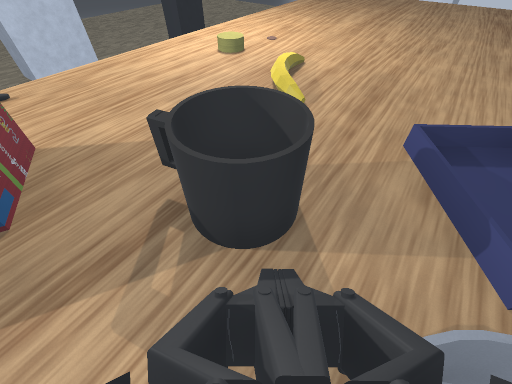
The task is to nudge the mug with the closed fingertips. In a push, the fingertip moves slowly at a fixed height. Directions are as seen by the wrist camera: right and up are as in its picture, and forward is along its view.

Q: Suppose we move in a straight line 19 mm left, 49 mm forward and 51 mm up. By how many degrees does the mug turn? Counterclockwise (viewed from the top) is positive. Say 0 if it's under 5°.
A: 0
